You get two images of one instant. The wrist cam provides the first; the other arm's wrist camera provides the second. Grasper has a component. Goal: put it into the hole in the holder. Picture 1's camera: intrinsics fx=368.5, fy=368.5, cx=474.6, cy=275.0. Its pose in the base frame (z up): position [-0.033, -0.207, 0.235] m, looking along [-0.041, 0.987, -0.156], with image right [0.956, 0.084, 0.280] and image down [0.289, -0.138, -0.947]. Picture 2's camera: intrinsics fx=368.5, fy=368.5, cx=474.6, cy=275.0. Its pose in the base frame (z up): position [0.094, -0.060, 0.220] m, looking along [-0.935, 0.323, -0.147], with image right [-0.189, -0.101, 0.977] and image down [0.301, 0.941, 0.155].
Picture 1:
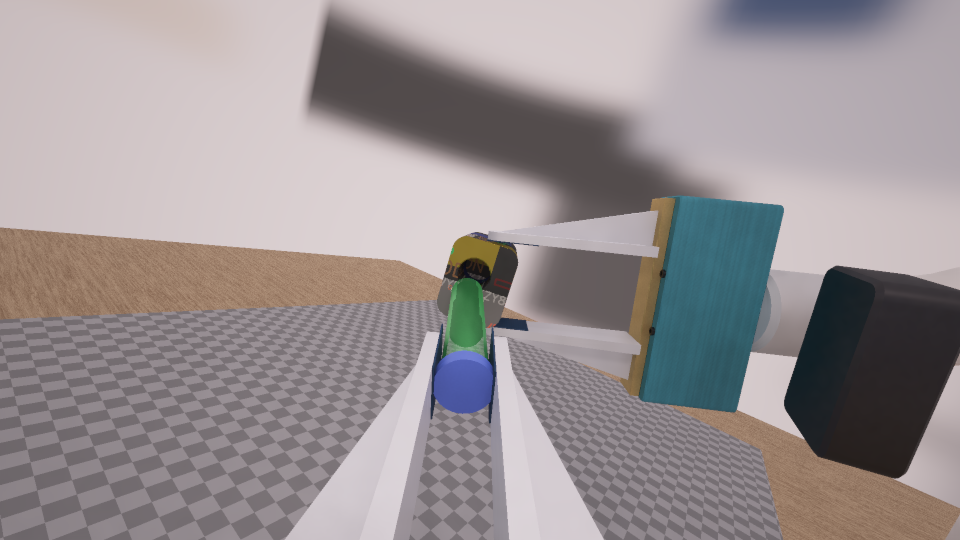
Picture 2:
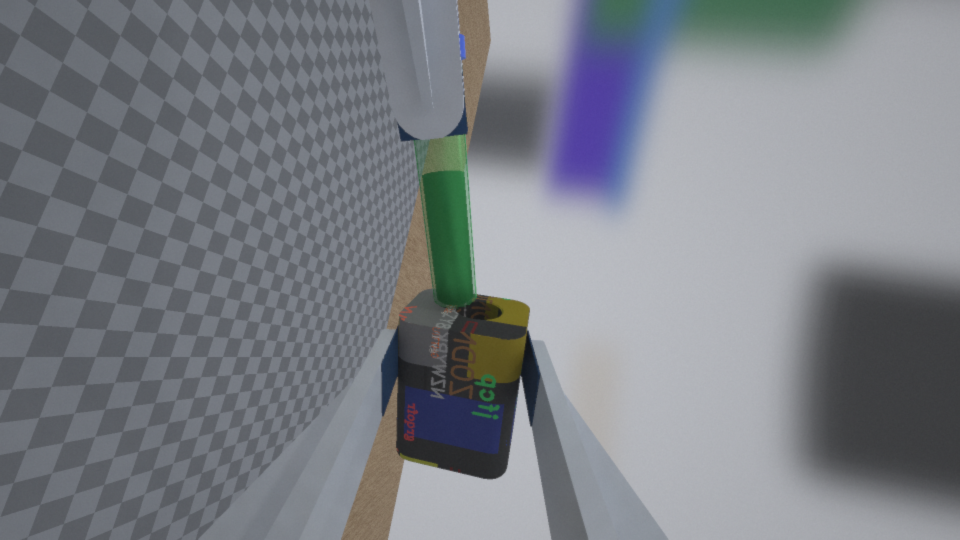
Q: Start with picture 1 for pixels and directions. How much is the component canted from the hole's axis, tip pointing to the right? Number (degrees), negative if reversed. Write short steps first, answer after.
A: Tip at [467, 292]
50 mm back along its center line: [465, 331]
If it were straight, that would be at [453, 314]
The difference has a component of 12.0 px to the right
At about 2.26 px/mm, that's 12.0 / 2.26 = 5.3 mm
Its tail end leans asin(5.3 / 50) = 6° that way, so its tip points to the left
Answer: -6
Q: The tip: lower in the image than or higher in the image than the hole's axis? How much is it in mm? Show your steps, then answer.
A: Tip at [467, 292], hole at [473, 274]
Gap along the axis ≈ 2.6 mm
Pushed straight in, it lands at [467, 291]
Its miss has a component of 16.4 px toward the bottom of the picture
Scale that way ≈ 1.71 px/mm
Offset = 16.4 / 1.71 = 9.6 mm
Answer: Lower, 9.6 mm
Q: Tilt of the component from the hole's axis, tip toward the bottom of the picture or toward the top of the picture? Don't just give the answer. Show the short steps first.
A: Tip at [467, 292]
50 mm back along its center line: [465, 331]
If it were straight, that would be at [453, 314]
The difference has a component of 17.3 px toward the bottom of the picture
At about 2.2 px/mm, that's 17.3 / 2.2 = 7.9 mm
Its tail end leans asin(7.9 / 50) = 9° that way, so its tip points toward the top of the picture
Answer: Up
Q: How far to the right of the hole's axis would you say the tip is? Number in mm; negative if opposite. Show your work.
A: Tip at [467, 292], hole at [473, 274]
Gap along the axis ≈ 2.6 mm
Pushed straight in, it lands at [467, 291]
Its miss has a component of 6.2 px to the left
Scale that way ≈ 1.73 px/mm
Offset = 6.2 / 1.73 = 3.6 mm
Answer: -3.6
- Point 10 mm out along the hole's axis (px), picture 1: [471, 277]
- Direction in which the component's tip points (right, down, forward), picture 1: [-0.01, -0.31, 0.95]
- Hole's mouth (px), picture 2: [478, 309]
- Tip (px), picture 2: [455, 298]
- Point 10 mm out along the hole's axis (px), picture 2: [481, 286]
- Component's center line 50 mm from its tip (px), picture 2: [443, 175]
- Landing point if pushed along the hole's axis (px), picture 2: [455, 304]
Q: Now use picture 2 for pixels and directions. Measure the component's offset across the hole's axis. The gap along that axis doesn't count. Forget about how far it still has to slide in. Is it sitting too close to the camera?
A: No
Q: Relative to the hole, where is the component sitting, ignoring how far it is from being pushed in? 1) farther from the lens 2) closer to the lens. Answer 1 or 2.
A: 1
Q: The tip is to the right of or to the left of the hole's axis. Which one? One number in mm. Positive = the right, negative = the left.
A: -9.9
